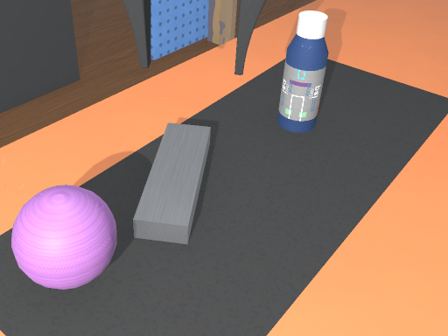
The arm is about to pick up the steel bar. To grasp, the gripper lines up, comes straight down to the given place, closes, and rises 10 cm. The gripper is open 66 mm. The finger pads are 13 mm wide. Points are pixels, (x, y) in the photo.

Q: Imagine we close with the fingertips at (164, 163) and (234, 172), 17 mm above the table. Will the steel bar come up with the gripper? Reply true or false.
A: false
